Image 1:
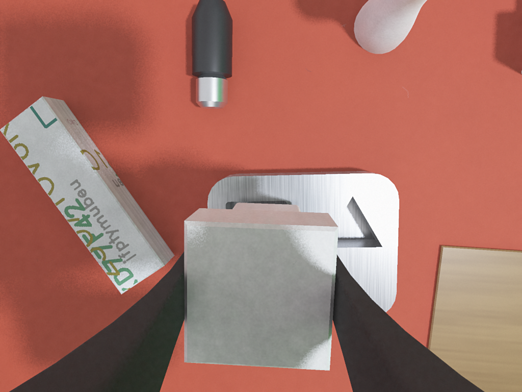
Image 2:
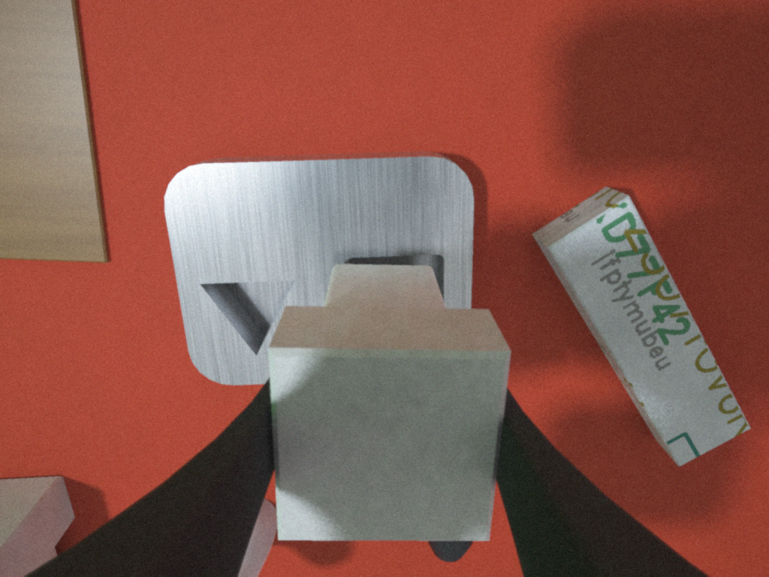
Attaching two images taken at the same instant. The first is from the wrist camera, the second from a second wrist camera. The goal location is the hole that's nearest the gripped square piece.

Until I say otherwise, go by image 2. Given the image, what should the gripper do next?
Twist the gripped square piece 3° counterclockwise, as seen from its back end. Move the gripped square piece 4.4 mm right. Then guide it straight in.

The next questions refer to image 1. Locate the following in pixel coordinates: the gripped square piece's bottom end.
(266, 235)

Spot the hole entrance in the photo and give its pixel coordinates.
(257, 231)

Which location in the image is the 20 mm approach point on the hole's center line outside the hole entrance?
(253, 243)

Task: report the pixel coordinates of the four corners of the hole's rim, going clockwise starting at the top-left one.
(225, 201), (287, 200), (288, 261), (227, 261)

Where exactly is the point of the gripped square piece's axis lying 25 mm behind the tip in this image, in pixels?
(264, 252)

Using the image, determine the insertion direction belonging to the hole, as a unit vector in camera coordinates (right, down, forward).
[0.06, -0.14, 0.99]

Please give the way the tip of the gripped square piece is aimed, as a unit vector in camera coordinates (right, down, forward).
[0.05, -0.14, 0.99]

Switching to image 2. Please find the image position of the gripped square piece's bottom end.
(381, 311)

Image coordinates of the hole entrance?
(396, 301)

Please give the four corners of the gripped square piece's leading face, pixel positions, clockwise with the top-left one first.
(332, 263), (433, 265), (428, 356), (333, 355)

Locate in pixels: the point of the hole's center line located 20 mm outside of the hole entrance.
(400, 329)

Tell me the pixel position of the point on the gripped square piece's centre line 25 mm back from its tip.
(383, 351)

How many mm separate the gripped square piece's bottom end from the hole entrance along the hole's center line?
7.0 mm

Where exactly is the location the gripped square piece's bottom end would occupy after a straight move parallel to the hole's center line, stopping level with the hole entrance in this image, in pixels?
(381, 302)

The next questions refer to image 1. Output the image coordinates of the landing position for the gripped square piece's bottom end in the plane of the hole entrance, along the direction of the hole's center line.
(266, 231)
